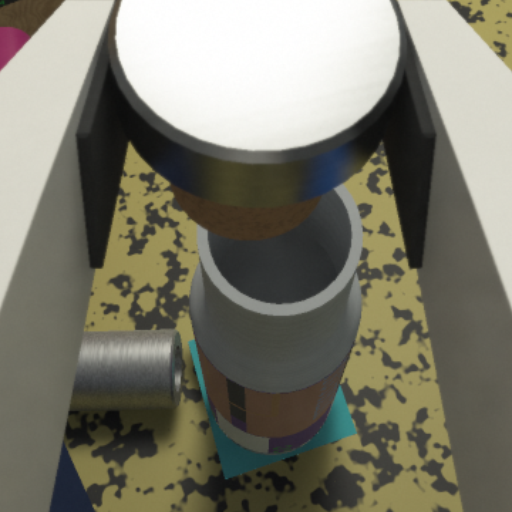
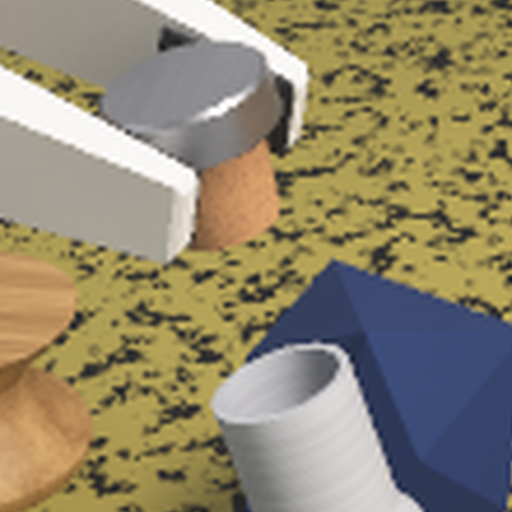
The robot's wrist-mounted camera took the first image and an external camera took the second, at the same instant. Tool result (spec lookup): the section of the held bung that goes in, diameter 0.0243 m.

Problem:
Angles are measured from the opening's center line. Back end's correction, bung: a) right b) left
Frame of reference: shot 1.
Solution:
b
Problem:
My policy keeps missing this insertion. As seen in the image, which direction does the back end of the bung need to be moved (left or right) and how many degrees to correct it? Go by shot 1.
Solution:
Left, 3 degrees
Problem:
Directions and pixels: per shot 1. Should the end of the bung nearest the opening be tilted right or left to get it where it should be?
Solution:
right
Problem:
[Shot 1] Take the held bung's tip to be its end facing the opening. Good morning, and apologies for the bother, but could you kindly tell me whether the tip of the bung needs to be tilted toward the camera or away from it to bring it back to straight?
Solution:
Away
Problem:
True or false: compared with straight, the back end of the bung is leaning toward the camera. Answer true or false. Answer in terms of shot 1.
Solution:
false
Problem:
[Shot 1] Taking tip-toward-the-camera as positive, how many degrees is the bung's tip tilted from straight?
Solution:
6 degrees
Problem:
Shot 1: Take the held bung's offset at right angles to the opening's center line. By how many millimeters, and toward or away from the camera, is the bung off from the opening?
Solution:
3.2 mm toward the camera.
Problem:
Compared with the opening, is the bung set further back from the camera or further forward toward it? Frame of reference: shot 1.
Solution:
Further forward
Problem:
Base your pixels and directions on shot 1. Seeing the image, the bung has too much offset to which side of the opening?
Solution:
The left
